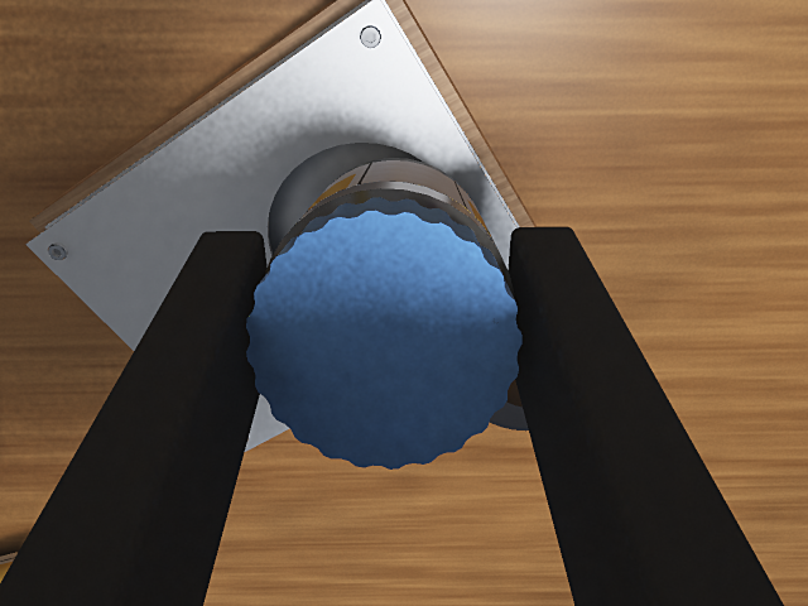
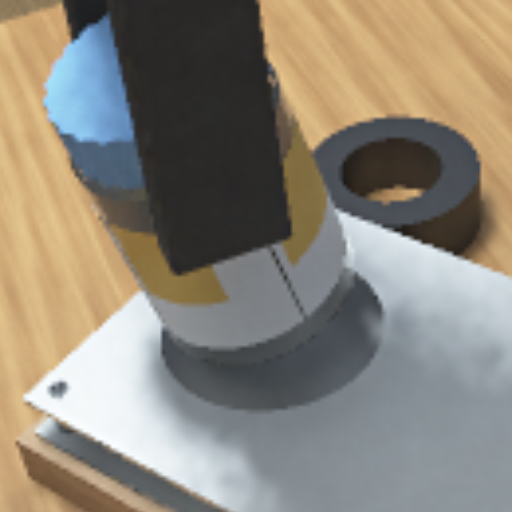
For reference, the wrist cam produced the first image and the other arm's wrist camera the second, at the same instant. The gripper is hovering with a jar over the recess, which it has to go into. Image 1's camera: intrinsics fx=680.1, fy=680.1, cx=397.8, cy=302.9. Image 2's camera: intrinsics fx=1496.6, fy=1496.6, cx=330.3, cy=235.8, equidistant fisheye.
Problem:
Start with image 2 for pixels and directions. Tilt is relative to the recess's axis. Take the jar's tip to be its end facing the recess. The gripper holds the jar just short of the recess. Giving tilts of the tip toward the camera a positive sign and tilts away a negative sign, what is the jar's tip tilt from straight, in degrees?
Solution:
-5°

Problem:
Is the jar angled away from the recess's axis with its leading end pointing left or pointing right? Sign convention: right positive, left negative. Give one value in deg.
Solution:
+12

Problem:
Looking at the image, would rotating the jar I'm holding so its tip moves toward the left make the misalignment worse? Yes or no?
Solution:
No

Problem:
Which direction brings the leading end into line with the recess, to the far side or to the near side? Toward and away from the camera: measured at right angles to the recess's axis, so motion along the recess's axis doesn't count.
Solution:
Near side

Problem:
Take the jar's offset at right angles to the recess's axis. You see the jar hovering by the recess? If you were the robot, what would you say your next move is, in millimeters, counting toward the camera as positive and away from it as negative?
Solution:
+7.3 mm
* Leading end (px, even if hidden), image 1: [395, 247]
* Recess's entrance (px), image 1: [364, 237]
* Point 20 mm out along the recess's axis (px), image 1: [361, 276]
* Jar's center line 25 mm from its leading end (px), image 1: [392, 275]
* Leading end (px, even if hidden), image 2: [260, 290]
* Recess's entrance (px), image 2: [272, 328]
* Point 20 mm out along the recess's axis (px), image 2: [259, 256]
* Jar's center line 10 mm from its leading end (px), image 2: [244, 260]
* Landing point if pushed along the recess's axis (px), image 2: [262, 305]
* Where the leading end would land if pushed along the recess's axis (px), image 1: [395, 239]
